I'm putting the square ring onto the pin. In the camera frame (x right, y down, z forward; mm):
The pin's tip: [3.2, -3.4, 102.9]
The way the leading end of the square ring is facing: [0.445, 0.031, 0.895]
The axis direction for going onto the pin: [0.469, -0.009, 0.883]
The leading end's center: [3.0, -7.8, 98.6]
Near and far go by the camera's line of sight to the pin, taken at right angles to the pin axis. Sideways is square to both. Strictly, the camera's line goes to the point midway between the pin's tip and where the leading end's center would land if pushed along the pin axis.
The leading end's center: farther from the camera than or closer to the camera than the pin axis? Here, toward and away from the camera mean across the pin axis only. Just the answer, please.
Closer
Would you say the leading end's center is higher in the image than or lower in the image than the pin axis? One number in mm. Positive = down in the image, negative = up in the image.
-4.7
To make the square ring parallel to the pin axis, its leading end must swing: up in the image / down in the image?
Up
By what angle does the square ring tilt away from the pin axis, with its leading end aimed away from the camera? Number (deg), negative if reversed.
1.3
